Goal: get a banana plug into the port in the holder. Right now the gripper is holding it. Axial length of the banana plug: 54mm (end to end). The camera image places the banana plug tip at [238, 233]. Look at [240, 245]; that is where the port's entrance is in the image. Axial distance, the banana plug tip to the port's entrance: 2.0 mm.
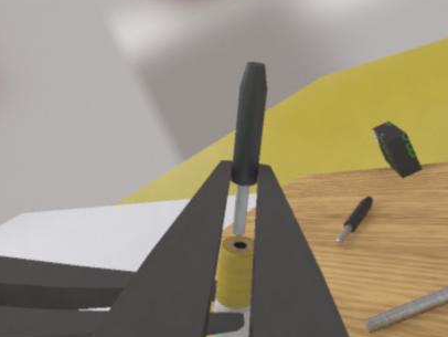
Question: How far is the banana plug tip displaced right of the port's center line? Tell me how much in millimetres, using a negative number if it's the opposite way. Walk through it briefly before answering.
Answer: Leading end at [238, 233], port at [240, 245]
Gap along the axis ≈ 2.0 mm
Pushed straight in, it lands at [237, 239]
Its miss has a component of 3.4 px left
Scale that way ≈ 3.23 px/mm
Offset = 3.4 / 3.23 = 1.1 mm
Final answer: -1.1

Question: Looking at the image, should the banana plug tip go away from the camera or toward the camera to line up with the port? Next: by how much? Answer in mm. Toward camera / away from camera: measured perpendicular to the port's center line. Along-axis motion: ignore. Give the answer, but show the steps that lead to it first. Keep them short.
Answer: Leading end at [238, 233], port at [240, 245]
Gap along the axis ≈ 2.0 mm
Pushed straight in, it lands at [237, 239]
Its miss has a component of 5.4 px away from the camera
Scale that way ≈ 1.71 px/mm
Offset = 5.4 / 1.71 = 3.2 mm
Final answer: toward, 3.2 mm

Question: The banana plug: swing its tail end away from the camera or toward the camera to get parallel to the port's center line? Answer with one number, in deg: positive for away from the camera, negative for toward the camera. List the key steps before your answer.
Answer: If it were straight, the banana plug would be seen about 60° from end-on
It's seen about 62° from end-on
Its tail end leans 62 - 60 = 2° away from the camera, so its leading end points toward the camera
Final answer: -2
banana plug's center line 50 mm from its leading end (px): [254, 77]
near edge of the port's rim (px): [240, 249]
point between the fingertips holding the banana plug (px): [245, 166]
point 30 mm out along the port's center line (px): [250, 155]
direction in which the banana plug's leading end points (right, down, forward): [-0.10, 0.95, 0.31]
